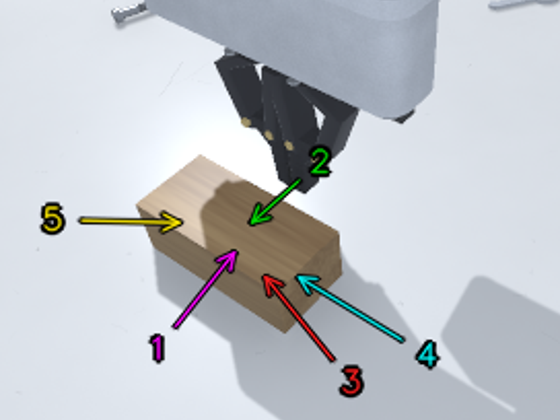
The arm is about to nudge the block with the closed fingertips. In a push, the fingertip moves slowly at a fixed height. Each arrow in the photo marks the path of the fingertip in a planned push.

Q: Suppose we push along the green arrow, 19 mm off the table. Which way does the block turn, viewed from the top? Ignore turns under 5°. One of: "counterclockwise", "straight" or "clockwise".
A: straight
